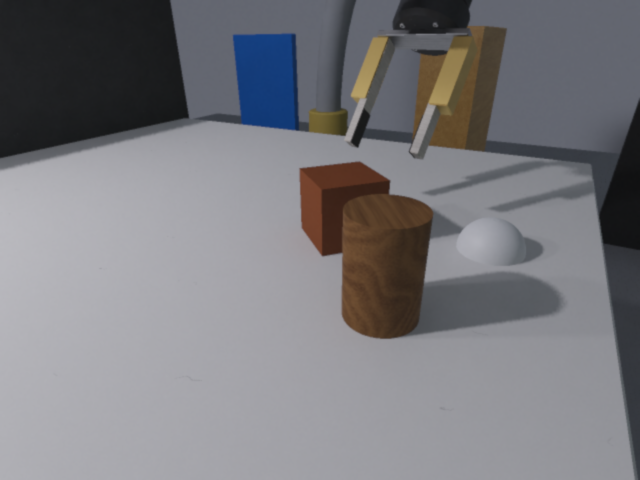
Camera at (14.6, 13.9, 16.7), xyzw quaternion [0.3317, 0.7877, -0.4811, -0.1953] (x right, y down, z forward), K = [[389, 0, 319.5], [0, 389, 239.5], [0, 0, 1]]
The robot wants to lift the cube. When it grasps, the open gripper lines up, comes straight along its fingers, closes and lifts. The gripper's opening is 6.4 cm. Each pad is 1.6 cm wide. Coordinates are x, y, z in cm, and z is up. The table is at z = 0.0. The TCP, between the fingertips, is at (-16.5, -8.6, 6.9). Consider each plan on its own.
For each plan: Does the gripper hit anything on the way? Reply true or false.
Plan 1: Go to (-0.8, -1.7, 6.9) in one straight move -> true
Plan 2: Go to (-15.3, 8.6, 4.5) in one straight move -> false
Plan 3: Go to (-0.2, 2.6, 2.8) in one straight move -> true
